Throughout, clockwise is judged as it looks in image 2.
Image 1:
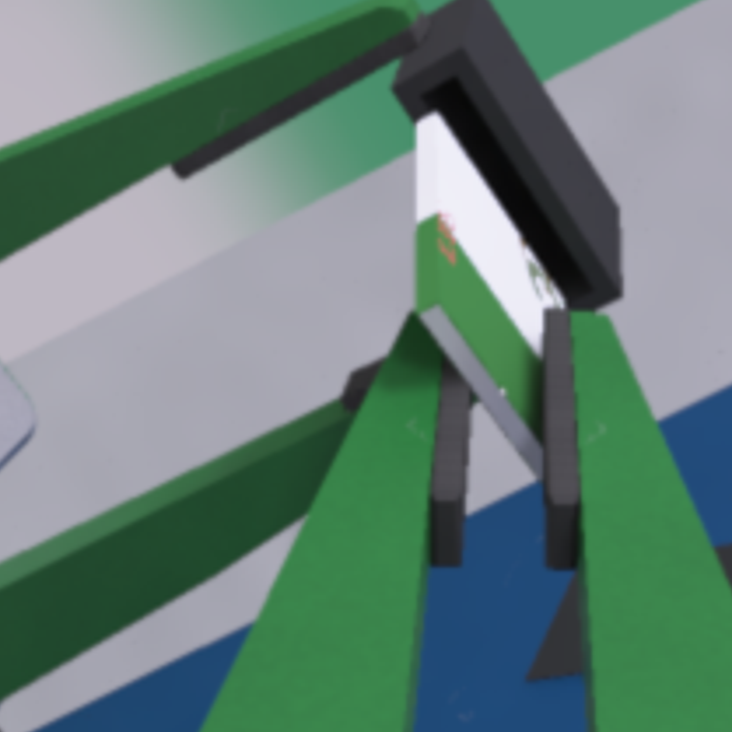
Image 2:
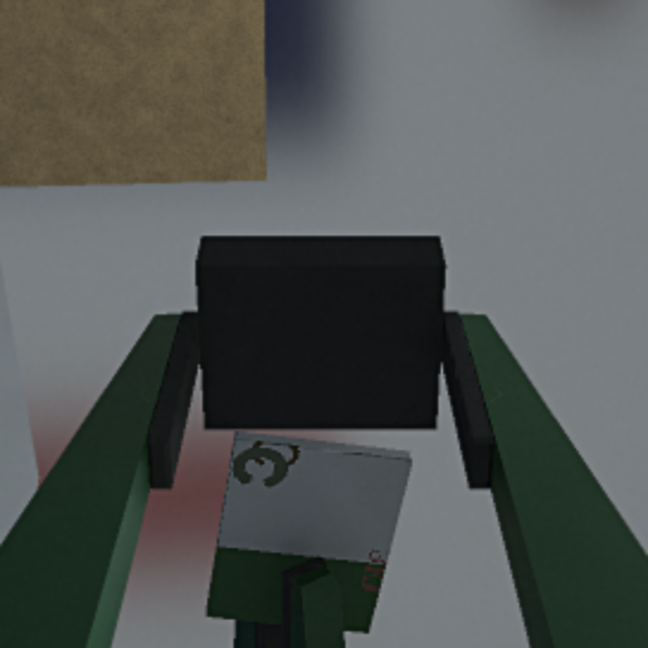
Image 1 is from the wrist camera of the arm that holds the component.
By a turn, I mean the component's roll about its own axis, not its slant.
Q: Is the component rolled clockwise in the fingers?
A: yes
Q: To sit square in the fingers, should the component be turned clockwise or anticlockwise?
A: anticlockwise
